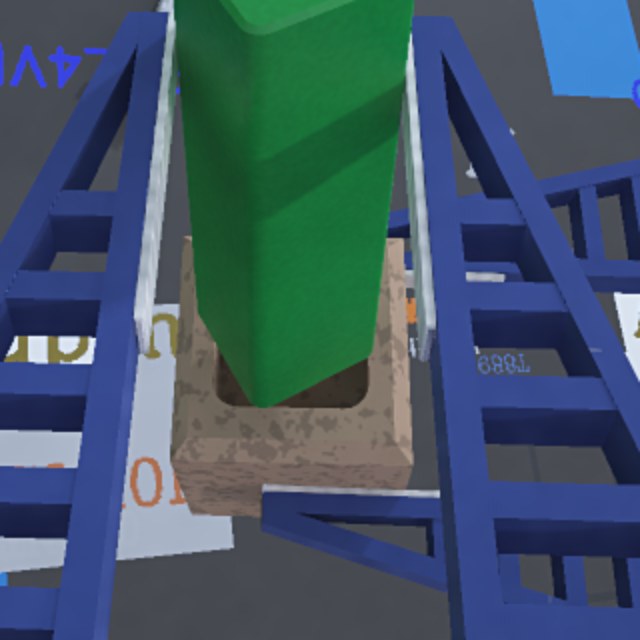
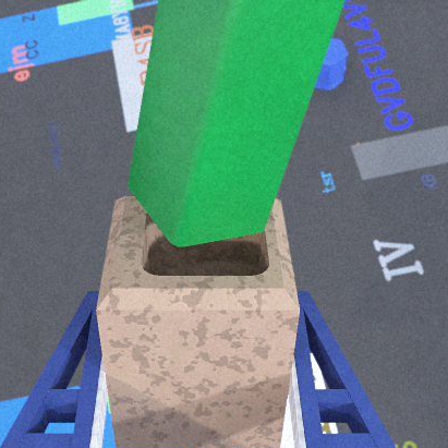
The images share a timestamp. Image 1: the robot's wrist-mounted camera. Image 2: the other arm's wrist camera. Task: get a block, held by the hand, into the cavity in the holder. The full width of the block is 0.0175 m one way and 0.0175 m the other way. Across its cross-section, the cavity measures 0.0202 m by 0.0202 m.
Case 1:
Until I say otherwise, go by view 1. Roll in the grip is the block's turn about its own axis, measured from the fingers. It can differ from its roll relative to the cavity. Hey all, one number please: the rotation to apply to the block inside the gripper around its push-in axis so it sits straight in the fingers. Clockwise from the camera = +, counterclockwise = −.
30°
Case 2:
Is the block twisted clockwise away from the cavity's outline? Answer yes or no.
No
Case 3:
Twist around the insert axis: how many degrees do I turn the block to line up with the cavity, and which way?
30°, clockwise
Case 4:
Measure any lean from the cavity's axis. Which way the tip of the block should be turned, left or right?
It should be turned to the right.
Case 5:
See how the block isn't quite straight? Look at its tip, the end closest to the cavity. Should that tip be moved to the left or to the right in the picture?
Right
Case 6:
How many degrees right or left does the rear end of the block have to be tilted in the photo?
2° left.
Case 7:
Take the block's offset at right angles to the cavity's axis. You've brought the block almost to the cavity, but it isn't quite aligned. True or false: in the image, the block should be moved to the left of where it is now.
False
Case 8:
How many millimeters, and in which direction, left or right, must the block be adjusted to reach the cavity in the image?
0.9 mm, right
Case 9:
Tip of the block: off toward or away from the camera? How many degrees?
Toward, 12°
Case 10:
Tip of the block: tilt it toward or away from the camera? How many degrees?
Away, 12°
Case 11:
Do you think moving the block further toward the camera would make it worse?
Yes
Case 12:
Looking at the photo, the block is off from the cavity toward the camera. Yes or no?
Yes
